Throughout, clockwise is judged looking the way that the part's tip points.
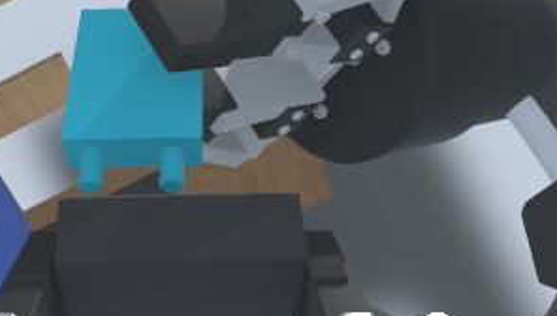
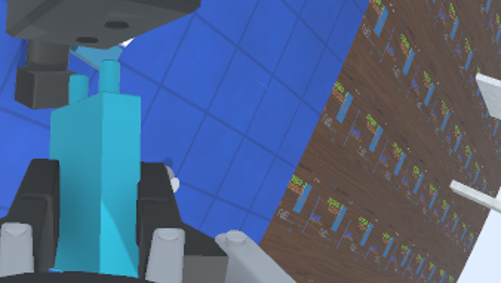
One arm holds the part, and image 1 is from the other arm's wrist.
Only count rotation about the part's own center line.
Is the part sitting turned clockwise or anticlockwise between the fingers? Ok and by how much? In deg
29.3 degrees clockwise
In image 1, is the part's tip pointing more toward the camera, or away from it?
toward
